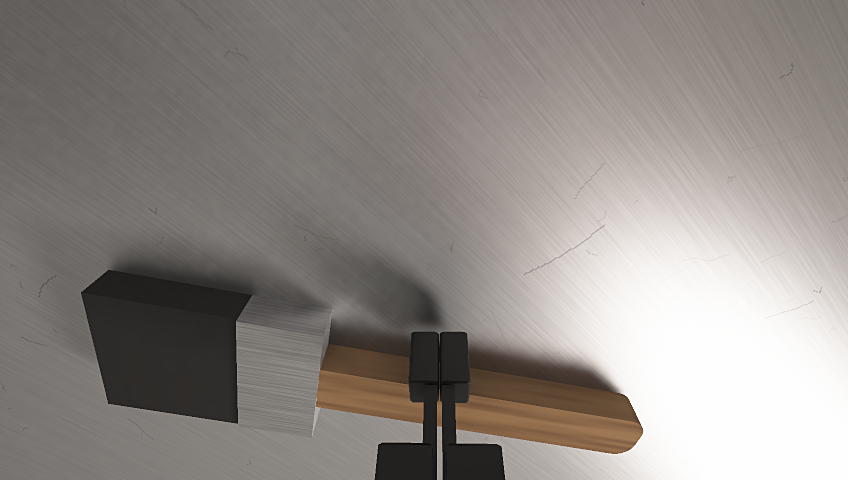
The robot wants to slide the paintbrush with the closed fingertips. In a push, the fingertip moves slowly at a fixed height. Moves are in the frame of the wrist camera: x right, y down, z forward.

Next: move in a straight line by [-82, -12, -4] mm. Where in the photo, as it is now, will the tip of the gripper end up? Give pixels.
[176, 305]

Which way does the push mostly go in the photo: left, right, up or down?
left

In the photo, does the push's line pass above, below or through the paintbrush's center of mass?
Above it

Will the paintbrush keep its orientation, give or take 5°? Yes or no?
No
